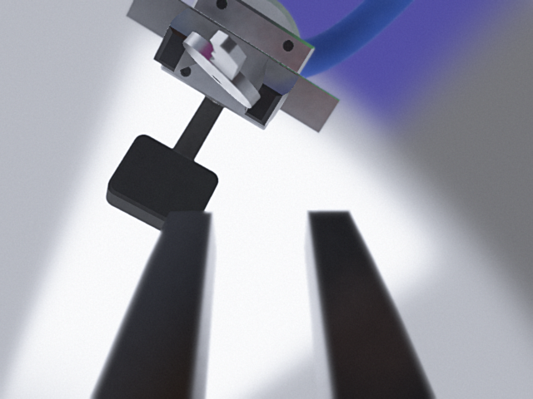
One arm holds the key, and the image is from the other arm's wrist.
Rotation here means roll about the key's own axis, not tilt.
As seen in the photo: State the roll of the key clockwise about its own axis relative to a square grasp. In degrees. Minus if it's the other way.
12.3

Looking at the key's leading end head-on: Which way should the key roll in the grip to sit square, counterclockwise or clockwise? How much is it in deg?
Counterclockwise, 12.3°

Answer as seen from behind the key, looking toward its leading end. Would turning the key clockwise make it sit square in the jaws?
Yes

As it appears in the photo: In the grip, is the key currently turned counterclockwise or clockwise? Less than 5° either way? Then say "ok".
Clockwise
